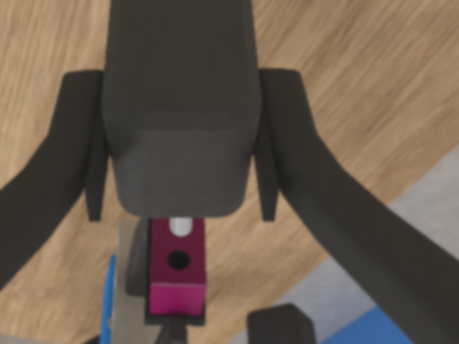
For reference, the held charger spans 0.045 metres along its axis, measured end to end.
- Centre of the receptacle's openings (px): (178,226)
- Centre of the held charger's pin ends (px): (181,187)
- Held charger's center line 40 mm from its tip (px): (180,49)
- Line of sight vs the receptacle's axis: 29.3 degrees
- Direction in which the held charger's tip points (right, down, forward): [0.04, 0.54, 0.84]
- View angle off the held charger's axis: 31.9 degrees
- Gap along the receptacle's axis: 27.6 mm
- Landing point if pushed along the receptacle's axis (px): (174,247)

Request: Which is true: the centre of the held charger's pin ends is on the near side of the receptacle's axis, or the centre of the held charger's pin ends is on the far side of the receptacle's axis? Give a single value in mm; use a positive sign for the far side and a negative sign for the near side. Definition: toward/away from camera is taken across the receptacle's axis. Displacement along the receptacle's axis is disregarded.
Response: -6.2

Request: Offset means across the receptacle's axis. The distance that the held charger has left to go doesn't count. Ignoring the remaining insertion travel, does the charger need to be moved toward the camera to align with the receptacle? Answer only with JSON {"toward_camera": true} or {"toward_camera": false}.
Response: {"toward_camera": false}

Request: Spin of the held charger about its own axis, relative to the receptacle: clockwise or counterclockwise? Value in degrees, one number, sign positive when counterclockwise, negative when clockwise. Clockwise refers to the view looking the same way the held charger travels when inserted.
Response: 0.0

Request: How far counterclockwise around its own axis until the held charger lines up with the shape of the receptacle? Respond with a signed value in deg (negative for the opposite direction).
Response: 0.0

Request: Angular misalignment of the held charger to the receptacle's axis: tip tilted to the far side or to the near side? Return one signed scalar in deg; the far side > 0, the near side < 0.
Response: 1.3

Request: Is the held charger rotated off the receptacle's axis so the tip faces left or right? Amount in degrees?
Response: Right, 3.1 degrees

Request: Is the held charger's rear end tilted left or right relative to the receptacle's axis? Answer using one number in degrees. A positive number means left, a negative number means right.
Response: 3.1
